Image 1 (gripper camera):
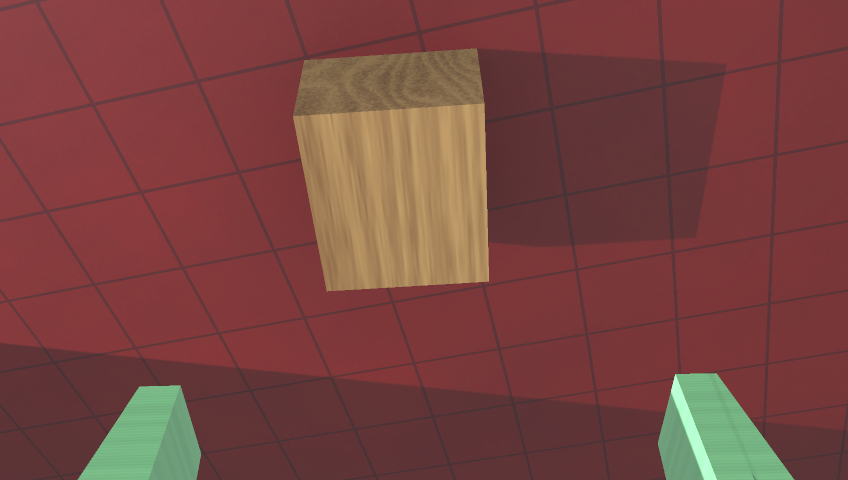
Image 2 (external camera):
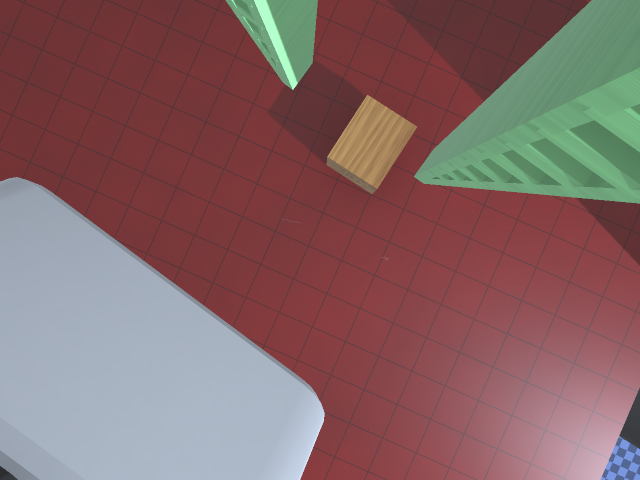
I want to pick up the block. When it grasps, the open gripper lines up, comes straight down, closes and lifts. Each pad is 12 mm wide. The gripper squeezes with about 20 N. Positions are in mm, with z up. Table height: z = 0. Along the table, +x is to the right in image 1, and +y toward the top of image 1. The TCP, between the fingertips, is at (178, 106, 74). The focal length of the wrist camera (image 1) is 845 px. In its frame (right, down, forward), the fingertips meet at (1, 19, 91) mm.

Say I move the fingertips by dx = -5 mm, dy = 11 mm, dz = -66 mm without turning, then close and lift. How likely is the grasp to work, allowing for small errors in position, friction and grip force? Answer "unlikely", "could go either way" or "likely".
could go either way

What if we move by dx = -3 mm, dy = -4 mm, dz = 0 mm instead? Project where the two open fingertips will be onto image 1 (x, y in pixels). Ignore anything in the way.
(168, 445) and (629, 435)
